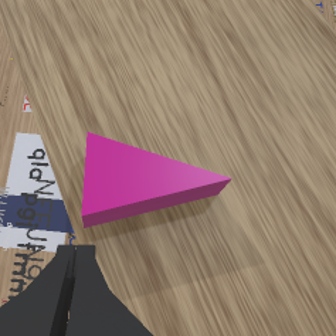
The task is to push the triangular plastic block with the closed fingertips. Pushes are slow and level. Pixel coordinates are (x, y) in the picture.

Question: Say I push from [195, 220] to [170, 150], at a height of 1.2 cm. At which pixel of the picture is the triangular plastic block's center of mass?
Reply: [131, 182]

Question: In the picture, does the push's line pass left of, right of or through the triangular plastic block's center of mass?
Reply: Right of it

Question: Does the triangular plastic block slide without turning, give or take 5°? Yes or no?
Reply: No
